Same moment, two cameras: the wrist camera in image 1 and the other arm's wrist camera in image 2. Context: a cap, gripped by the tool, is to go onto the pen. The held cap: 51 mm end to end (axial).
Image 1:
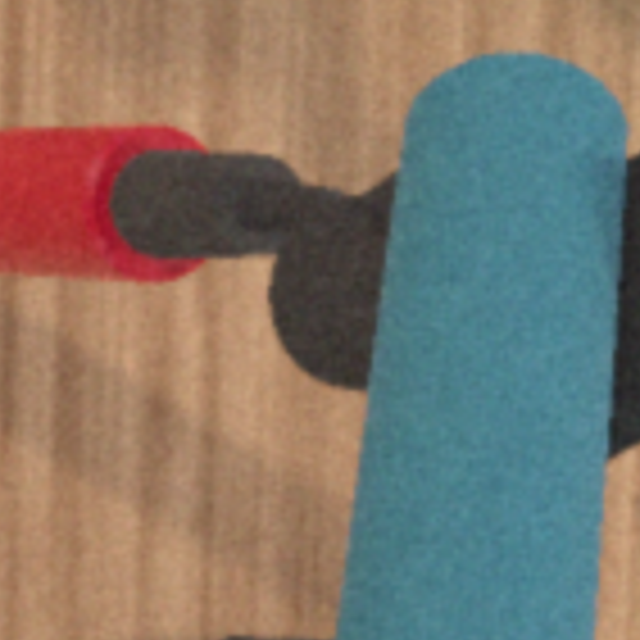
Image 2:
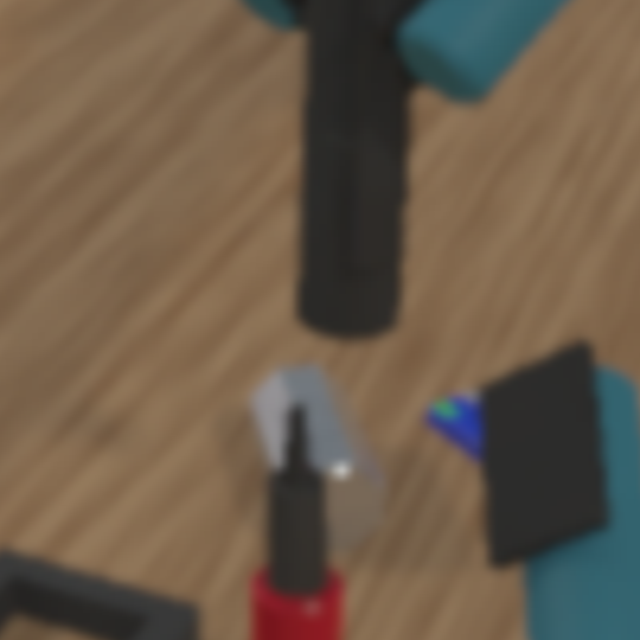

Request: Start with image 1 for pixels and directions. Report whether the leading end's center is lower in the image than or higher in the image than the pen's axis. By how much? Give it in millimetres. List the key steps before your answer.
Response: Leading end at [354, 292], pen at [334, 206]
Gap along the axis ≈ 10.3 mm
Pushed straight on, it lands at [273, 287]
Its miss has a component of 82.8 px down in the image
Scale that way ≈ 15.08 px/mm
Offset = 82.8 / 15.08 = 5.5 mm
Answer: lower, 5.5 mm

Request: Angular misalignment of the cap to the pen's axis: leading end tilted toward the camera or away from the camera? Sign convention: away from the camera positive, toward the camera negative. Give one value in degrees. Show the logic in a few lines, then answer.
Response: Leading end at [354, 292]
10 mm back along its center line: [436, 301]
If it were straight, that would be at [440, 297]
The difference has a component of 3.7 px toward the camera
At about 14.09 px/mm, that's 3.7 / 14.09 = 0.3 mm
Its back end leans asin(0.3 / 10) = 2° that way, so its leading end points away from the camera
Answer: 2

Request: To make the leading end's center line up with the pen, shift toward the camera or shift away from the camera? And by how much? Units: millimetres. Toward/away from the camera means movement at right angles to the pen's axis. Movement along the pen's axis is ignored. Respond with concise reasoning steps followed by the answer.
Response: Image 1: leading end at [354, 292], pen at [334, 206]
Image 2: leading end at [347, 317], pen at [296, 409]
Let g be the gap along the axis, d the offset away from image 1's camera, and s the offset downward in image 1
s ≈ 5.5 mm
In image 1 it looks 1.3 mm out along the axis: 0.51 g + 0.86 d - 0.02 s = 1.3
In image 2 it looks 10.7 mm out along the axis: 0.85 g + 0.18 d + 0.5 s = 10.7
Solving: g = 10.3 mm, d = -4.5 mm
Answer: away, 4.5 mm
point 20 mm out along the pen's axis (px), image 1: [501, 209]
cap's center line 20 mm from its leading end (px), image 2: [355, 160]
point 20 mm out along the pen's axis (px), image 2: [296, 258]
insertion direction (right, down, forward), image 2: [0.00, 0.90, 0.44]
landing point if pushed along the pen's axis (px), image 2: [347, 392]

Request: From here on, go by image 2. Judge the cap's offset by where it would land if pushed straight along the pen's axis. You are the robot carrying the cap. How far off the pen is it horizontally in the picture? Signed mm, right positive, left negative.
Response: +5.9 mm

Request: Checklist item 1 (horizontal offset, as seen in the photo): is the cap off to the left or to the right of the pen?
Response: Right
